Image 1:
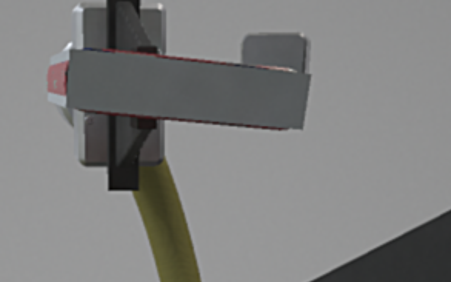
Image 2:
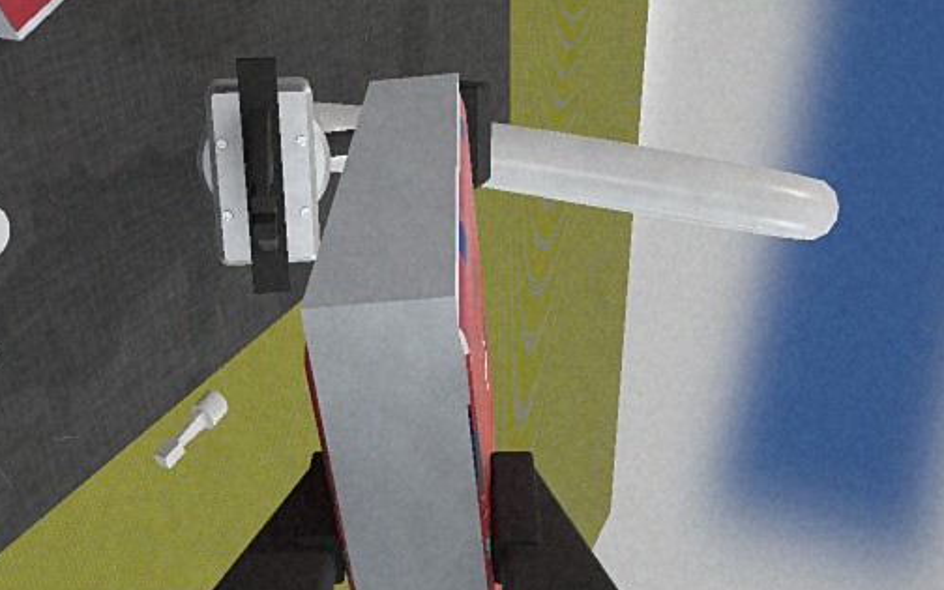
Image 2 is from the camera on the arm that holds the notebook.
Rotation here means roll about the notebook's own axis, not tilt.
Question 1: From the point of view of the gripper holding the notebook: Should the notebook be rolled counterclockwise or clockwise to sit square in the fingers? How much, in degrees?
Clockwise, 5 deg
